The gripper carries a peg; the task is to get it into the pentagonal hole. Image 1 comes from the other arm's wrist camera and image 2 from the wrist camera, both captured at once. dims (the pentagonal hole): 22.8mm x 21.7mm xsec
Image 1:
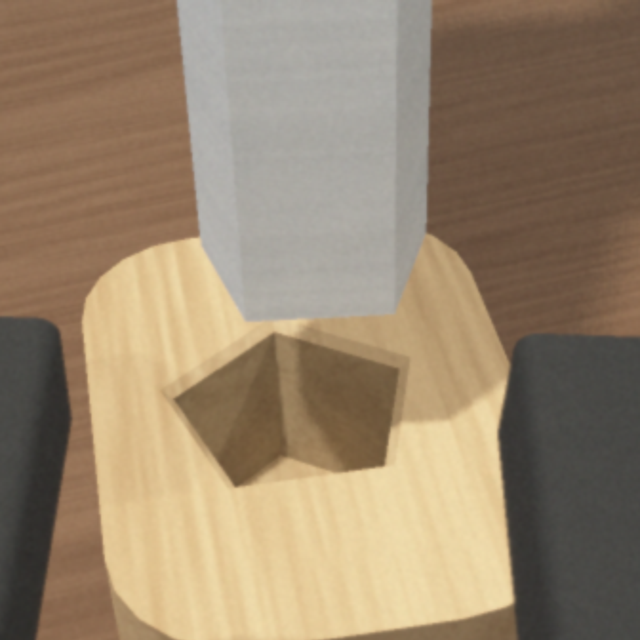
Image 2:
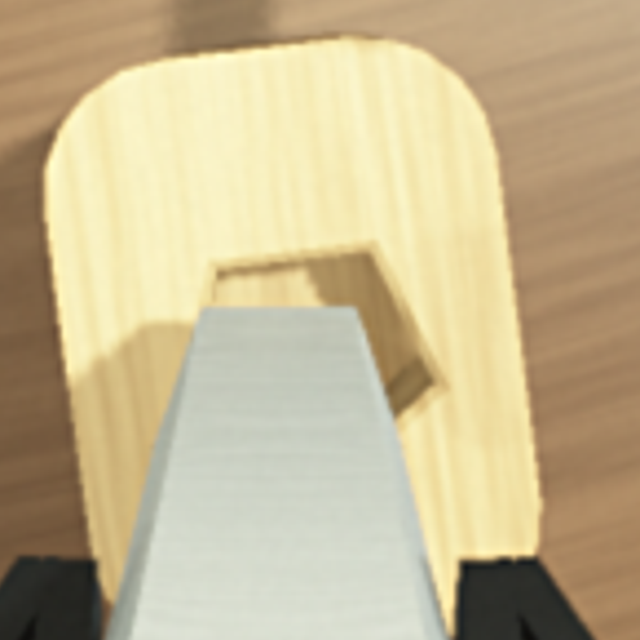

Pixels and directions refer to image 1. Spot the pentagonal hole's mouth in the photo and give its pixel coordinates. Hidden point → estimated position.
(293, 400)
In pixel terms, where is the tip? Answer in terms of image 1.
(315, 260)
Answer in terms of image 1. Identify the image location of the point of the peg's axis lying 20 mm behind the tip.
(307, 52)
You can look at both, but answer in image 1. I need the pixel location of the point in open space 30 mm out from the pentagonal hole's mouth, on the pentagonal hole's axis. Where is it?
(281, 129)
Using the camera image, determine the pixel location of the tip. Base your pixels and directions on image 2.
(278, 407)
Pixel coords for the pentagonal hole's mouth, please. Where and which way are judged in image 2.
(307, 363)
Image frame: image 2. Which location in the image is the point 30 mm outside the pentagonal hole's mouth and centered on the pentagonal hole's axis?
(310, 433)
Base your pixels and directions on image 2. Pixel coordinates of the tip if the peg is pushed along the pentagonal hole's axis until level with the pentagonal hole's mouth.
(279, 372)
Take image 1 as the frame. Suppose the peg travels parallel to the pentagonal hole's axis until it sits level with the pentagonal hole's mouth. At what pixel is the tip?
(318, 393)
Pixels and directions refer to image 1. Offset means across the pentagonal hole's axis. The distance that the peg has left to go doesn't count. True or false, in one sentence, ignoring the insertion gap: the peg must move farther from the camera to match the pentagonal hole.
False, it must not move farther from the camera.
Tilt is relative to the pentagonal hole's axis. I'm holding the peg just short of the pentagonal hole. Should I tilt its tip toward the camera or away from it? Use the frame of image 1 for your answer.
Away from the camera.
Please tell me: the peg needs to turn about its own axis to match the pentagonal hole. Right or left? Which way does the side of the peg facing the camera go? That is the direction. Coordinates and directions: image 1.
right
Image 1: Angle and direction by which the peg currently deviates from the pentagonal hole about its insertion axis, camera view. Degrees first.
7° clockwise
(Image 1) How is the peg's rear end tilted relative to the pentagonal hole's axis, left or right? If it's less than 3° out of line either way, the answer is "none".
none
